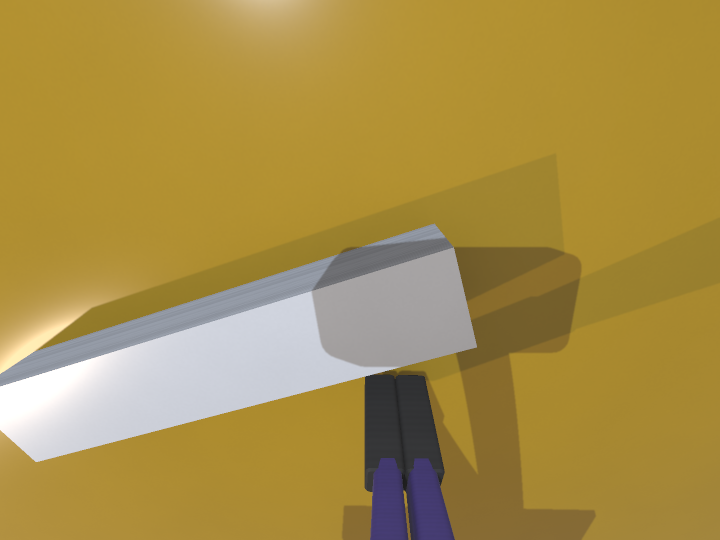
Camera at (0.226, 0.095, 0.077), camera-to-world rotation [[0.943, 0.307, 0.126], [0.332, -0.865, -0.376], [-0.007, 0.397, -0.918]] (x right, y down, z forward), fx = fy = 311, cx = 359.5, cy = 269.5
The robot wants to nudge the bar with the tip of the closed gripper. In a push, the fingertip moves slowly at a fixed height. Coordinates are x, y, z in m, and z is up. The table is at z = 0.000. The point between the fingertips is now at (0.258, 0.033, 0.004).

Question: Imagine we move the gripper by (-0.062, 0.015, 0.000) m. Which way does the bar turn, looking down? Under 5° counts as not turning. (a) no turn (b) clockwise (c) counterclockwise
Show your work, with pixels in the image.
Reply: The push goes from (393, 385) to (192, 282).
In the image, it goes mostly left.
The center of mass is at (223, 349). Projected to the push's height, it's at (230, 338).
The push's line passes above the center of mass.
Pushing left, above the center of mass, turns it counterclockwise.
Answer: c

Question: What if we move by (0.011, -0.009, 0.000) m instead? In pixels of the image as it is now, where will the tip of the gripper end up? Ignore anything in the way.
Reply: (413, 415)

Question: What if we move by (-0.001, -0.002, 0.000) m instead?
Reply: (389, 389)

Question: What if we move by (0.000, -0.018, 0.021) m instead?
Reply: (375, 493)
